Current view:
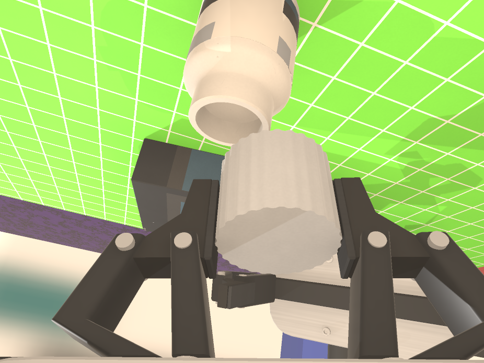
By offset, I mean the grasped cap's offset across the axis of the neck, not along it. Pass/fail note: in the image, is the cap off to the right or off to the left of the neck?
Off to the right
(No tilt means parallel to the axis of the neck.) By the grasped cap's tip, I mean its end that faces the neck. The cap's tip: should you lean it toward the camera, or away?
toward
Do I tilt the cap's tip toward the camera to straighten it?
Yes.
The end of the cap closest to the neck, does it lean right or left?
It leans left.
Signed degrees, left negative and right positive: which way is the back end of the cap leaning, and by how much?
+5.8°
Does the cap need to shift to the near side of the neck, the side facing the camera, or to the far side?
near
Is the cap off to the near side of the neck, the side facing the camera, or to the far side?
far
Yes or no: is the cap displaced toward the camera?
No
